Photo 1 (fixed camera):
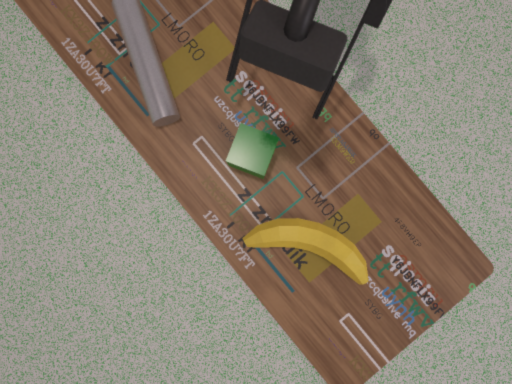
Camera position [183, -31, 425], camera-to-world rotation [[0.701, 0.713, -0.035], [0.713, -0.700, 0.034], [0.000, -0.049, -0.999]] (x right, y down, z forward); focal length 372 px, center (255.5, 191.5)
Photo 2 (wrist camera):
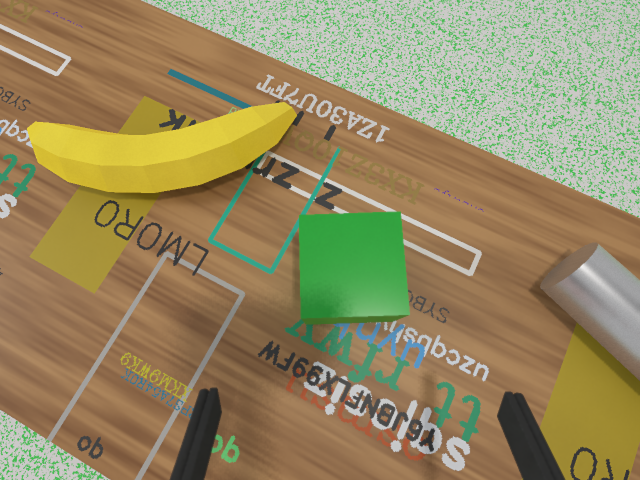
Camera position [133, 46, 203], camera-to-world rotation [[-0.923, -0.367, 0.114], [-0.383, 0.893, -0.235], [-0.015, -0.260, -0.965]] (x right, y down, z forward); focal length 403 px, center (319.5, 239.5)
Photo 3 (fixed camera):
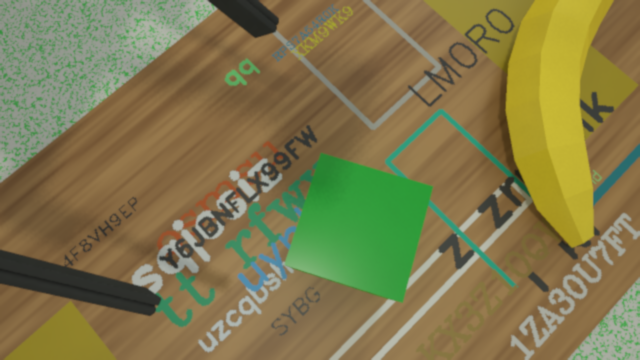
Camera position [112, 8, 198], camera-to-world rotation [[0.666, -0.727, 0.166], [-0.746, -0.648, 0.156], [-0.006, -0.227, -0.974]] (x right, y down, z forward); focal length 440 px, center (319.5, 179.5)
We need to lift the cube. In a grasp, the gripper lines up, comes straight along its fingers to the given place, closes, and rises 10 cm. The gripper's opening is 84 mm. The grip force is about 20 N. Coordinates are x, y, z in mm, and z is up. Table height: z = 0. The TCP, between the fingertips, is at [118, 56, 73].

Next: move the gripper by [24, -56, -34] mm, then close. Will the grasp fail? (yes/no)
no

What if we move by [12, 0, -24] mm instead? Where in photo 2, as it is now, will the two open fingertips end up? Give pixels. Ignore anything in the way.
[206, 378] and [438, 381]

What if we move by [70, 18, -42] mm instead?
[76, 360] and [279, 362]
